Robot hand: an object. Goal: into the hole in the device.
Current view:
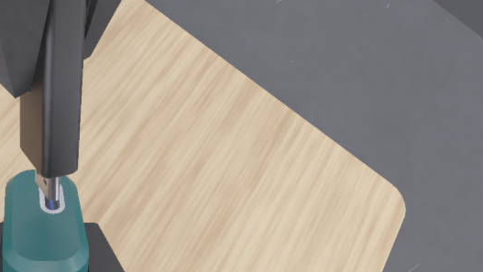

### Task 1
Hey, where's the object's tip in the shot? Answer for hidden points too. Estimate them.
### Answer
(46, 189)
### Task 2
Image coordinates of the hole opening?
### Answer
(51, 196)
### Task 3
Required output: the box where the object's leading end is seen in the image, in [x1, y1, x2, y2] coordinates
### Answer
[35, 178, 59, 202]
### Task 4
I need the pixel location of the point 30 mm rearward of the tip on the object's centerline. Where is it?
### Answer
(50, 46)
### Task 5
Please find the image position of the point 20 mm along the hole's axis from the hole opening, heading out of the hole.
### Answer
(54, 113)
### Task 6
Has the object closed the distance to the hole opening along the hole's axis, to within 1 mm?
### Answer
no
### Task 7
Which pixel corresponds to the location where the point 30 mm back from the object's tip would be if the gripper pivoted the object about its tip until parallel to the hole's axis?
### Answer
(50, 48)
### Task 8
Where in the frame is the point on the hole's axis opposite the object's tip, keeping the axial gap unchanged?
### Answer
(52, 176)
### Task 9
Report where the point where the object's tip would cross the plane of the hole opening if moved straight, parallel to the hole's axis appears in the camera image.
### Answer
(46, 210)
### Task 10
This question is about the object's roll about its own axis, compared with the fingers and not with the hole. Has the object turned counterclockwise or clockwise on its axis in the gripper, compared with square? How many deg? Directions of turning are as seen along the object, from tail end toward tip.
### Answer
clockwise, 16°
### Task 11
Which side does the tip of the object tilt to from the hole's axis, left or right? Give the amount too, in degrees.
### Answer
0°
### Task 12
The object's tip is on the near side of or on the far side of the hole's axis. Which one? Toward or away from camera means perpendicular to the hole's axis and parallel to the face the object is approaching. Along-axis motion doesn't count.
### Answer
near side
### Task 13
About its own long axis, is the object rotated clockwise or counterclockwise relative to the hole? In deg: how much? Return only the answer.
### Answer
counterclockwise, 21°
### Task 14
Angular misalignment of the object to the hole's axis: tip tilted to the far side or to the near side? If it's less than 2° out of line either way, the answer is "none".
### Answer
near side
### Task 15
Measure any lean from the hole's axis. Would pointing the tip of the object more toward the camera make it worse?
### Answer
Yes
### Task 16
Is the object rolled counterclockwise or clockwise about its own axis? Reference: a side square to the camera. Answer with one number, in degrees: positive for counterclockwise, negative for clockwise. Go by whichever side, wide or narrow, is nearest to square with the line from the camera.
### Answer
+25
